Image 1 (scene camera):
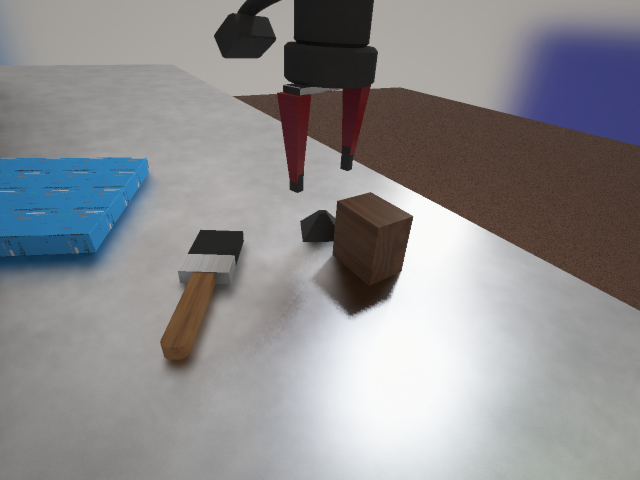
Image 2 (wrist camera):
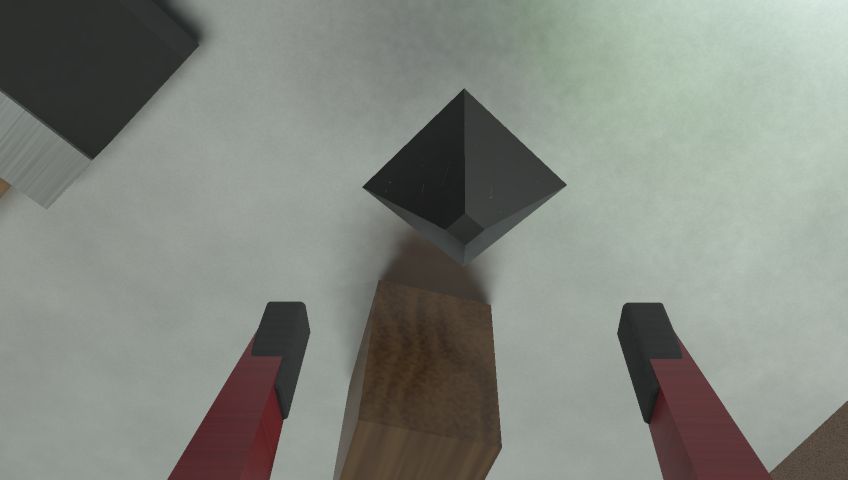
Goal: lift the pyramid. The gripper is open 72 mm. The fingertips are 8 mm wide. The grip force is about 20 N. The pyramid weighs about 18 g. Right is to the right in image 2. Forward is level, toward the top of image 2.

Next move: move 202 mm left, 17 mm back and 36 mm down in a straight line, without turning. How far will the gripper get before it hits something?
All the way
